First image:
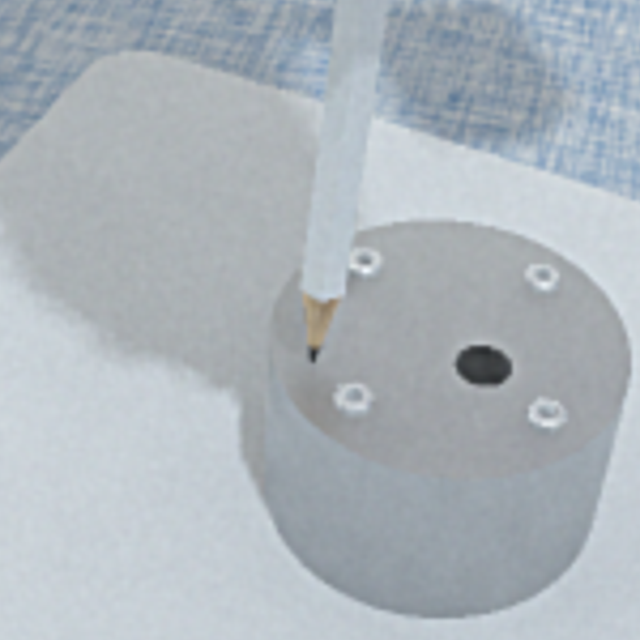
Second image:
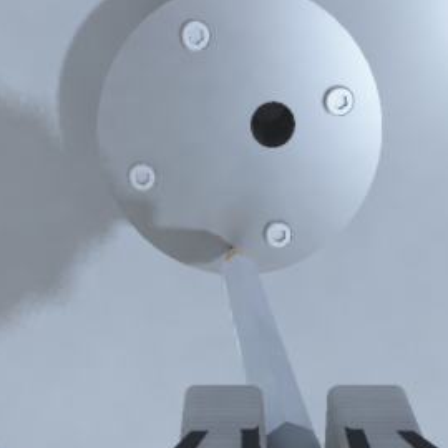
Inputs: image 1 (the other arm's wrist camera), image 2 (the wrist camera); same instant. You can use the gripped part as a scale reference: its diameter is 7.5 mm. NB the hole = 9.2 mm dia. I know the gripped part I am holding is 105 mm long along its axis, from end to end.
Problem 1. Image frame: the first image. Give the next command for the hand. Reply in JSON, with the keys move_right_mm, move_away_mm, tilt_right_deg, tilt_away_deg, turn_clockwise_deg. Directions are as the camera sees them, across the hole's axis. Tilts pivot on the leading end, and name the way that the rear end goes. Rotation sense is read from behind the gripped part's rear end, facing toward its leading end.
{"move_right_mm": 26.8, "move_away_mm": 3.4, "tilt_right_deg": -3, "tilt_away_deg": 3, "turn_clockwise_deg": 0}
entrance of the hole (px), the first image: (483, 365)
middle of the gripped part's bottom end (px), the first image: (312, 361)
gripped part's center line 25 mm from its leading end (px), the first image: (328, 249)
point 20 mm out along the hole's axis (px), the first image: (498, 272)
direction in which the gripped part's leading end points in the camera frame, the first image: [-0.09, 0.64, 0.76]
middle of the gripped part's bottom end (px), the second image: (231, 248)
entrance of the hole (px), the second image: (272, 125)
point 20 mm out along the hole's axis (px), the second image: (277, 142)
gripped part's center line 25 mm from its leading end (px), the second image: (241, 282)
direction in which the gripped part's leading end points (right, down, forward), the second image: [-0.08, -0.43, 0.90]
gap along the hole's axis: 0.2 mm
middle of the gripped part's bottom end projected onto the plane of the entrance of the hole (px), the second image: (231, 247)
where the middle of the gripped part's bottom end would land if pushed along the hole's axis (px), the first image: (312, 361)
